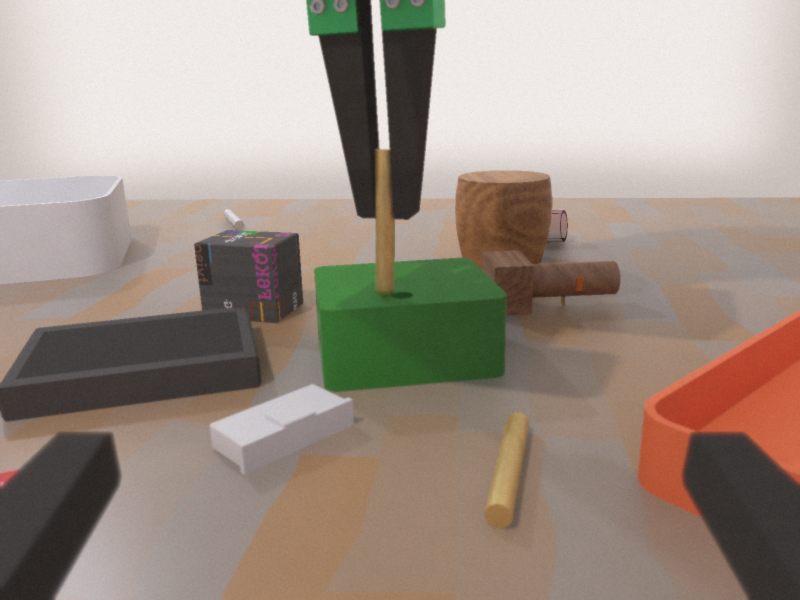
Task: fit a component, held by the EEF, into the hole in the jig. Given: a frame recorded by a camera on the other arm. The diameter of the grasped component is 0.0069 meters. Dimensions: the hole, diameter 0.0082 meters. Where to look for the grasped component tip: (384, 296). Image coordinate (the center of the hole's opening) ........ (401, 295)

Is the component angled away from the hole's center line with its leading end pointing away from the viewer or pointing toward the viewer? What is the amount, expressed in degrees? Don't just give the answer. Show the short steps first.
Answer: If it were straight, the component would be seen about 72° from end-on
It's seen about 75° from end-on
Its back end leans 75 - 72 = 3° away from the viewer, so its leading end points toward the viewer
Answer: toward, 3°
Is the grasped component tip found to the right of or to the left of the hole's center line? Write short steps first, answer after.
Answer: Leading end at (384, 296), hole at (401, 295)
Gap along the axis ≈ 0.2 mm
Pushed straight in, it lands at (384, 297)
Its miss has a component of 17.0 px to the left
Scale that way ≈ 2.77 px/mm
Offset = 17.0 / 2.77 = 6.1 mm
Answer: left
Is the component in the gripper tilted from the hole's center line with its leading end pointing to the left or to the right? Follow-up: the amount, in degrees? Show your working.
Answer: Leading end at (384, 296)
50 mm back along its center line: (385, 154)
If it were straight, that would be at (380, 155)
The difference has a component of 5.1 px to the right
At about 2.96 px/mm, that's 5.1 / 2.96 = 1.7 mm
Its back end leans asin(1.7 / 50) = 2° that way, so its leading end points to the left
Answer: left, 2°
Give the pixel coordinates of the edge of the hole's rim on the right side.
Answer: (413, 294)
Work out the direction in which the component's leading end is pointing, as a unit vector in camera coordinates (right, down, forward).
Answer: [-0.01, 0.96, 0.27]
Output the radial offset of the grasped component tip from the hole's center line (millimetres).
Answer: 6.3 mm
